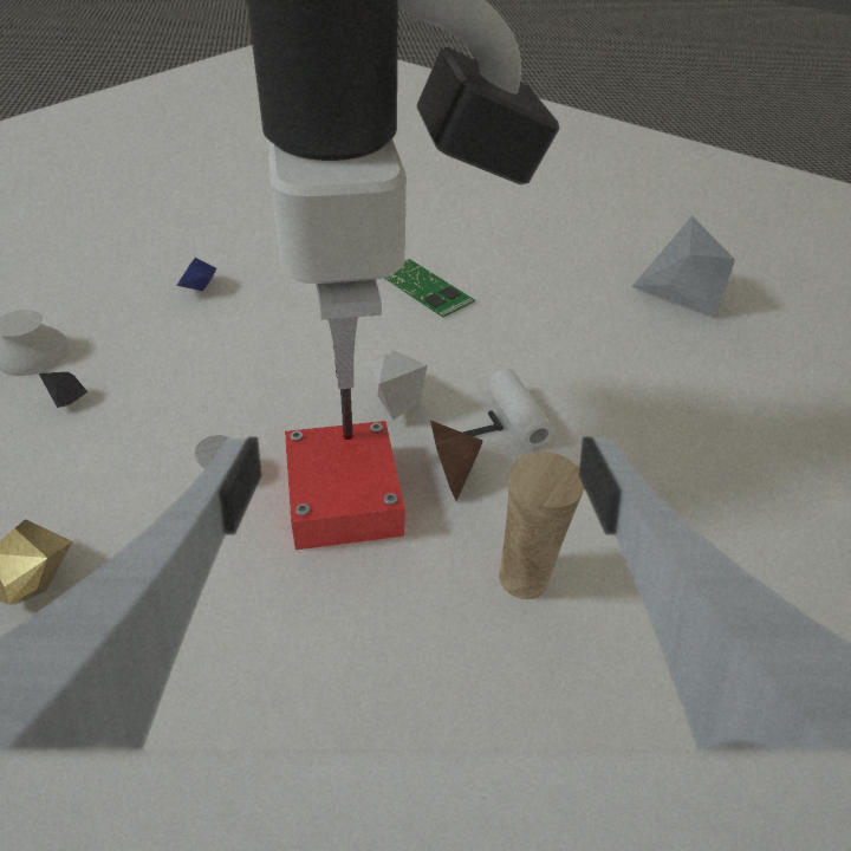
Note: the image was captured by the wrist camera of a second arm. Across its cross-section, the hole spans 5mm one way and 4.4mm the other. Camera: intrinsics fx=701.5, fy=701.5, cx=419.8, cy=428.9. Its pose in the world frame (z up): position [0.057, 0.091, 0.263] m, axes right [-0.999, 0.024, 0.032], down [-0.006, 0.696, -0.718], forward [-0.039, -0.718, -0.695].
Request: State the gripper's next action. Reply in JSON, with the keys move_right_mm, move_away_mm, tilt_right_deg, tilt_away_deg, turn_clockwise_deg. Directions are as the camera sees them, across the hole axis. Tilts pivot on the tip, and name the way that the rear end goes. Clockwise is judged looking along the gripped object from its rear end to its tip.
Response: {"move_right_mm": 0.1, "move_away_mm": 0.0, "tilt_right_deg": 0, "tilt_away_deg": 0, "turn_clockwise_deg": 0}
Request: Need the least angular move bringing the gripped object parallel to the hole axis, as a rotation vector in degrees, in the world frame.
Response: [0, 0, 0]
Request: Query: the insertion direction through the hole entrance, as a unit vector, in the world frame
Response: [0.00, 0.00, -1.00]
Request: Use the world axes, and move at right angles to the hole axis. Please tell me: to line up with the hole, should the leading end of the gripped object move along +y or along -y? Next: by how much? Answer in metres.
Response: 0.0000 m
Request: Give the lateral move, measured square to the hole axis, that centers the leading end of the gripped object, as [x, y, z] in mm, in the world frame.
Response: [-0.1, 0.0, 0.0]
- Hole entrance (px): [348, 435]
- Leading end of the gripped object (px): [348, 433]
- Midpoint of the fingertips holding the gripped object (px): [344, 379]
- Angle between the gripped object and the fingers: 0°
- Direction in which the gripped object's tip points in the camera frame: [-0.03, 0.72, 0.70]
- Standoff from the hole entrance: 0.0015 m
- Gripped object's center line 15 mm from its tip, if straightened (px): [346, 411]
